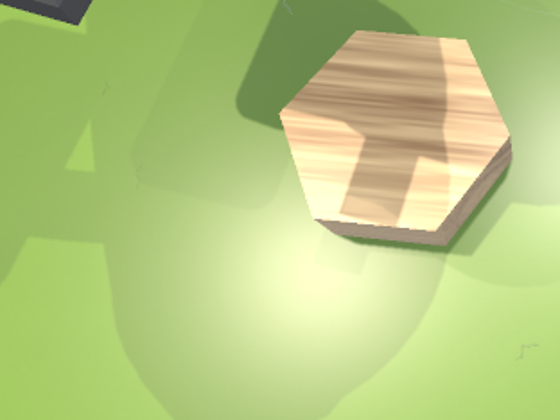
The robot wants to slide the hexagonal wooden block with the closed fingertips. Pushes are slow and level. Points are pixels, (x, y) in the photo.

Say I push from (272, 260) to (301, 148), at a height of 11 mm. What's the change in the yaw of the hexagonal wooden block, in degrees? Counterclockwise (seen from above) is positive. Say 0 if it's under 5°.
-25

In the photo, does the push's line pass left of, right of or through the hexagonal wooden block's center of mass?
Left of it

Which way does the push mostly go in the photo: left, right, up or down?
up
